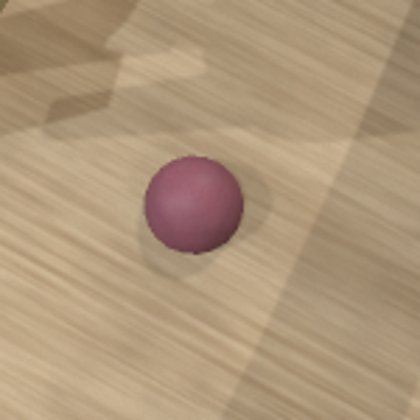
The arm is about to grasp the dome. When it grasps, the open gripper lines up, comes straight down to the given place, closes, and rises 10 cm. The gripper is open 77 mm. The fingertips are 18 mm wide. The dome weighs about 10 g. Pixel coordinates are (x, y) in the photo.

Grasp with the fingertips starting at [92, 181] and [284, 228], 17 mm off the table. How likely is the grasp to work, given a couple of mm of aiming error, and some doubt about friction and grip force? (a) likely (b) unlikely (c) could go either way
b
